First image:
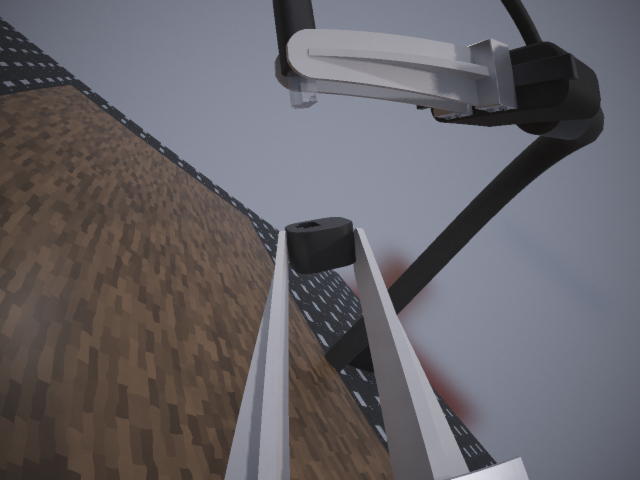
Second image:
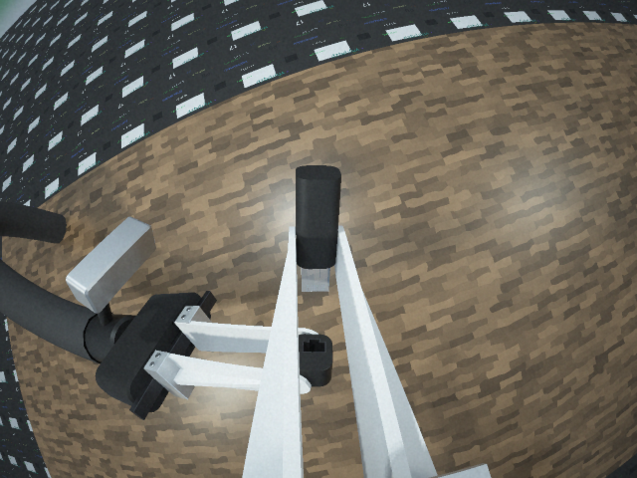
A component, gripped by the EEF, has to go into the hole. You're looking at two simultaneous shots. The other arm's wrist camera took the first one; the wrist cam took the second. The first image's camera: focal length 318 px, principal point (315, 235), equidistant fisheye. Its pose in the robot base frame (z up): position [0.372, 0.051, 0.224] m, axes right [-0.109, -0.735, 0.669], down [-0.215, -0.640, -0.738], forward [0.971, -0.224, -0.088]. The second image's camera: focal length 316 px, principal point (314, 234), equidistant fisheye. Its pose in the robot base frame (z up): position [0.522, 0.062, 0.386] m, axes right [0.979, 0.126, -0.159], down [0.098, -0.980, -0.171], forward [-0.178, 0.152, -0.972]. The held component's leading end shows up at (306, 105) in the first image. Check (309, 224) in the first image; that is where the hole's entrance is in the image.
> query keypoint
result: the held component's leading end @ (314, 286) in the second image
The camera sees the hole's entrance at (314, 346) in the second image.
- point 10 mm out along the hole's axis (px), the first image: (306, 200)
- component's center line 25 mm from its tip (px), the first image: (298, 49)
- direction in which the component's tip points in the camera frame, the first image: [0.13, 0.97, 0.20]
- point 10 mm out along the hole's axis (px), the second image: (314, 335)
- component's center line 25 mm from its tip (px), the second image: (316, 238)
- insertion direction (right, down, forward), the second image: [0.00, 0.86, 0.52]
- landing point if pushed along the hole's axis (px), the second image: (314, 354)
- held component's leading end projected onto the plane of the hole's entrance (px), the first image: (321, 222)

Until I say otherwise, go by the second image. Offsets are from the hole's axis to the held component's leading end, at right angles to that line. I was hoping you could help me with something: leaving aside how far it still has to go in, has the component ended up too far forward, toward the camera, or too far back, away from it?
forward

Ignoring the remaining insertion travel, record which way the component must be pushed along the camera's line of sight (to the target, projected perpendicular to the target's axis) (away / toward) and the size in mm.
Away, 5.2 mm

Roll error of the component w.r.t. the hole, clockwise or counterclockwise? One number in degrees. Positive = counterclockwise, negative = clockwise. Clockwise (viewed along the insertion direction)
5

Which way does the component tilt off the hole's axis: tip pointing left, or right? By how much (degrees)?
1° left
